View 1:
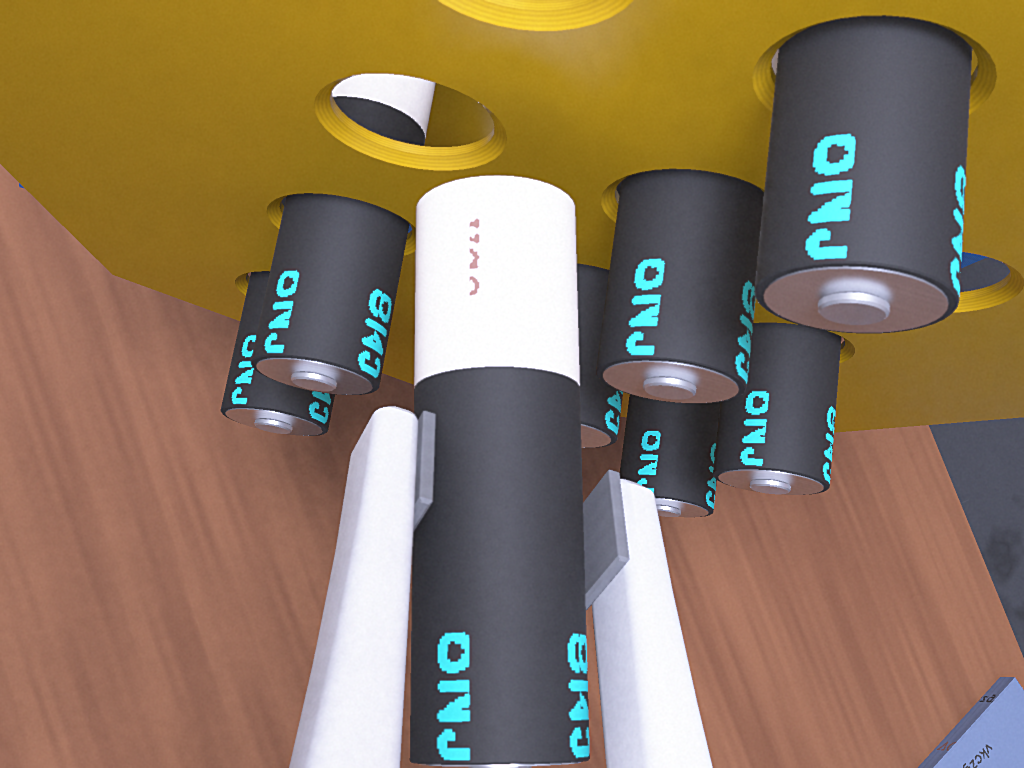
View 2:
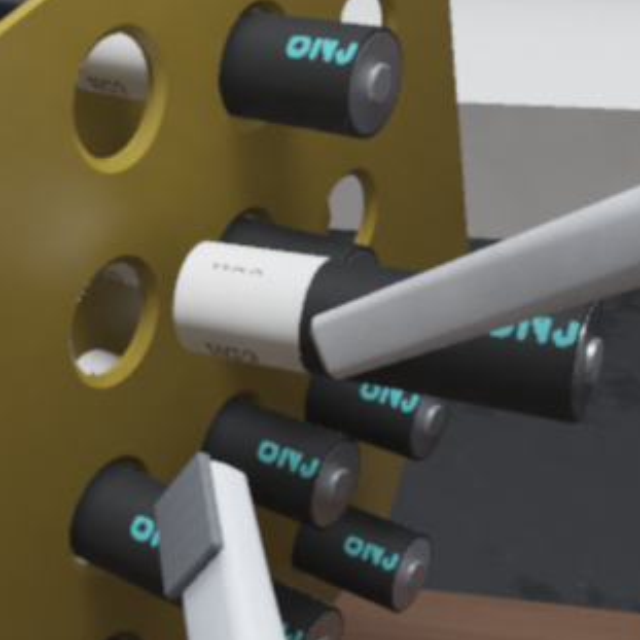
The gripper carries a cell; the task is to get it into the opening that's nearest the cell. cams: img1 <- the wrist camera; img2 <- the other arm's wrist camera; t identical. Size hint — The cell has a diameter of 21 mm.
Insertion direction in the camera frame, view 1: [0.15, -0.95, 0.26]

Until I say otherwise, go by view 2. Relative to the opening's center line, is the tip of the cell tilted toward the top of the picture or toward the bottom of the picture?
Down

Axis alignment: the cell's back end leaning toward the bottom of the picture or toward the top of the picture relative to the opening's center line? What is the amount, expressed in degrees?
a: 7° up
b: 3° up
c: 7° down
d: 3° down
a
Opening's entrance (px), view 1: [410, 125]
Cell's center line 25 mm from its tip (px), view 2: [323, 316]
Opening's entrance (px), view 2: [115, 322]
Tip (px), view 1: [495, 208]

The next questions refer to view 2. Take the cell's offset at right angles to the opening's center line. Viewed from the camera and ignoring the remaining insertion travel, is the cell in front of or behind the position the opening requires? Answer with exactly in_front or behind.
behind

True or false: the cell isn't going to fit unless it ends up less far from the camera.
True
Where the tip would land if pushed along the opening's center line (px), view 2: [157, 284]
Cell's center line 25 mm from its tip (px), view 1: [497, 390]
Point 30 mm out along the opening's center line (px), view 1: [370, 335]
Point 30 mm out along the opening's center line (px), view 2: [247, 365]

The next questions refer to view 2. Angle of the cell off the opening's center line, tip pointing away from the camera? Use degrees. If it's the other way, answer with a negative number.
-6

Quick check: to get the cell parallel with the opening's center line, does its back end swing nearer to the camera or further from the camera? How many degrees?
6° nearer
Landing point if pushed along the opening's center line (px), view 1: [507, 139]
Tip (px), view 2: [199, 296]

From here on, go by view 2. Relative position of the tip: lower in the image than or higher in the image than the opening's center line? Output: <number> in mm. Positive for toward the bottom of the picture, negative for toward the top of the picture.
-9

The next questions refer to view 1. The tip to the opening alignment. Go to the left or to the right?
Left

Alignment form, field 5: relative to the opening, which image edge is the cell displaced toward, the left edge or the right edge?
Right edge

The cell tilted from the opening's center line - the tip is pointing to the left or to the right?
Left
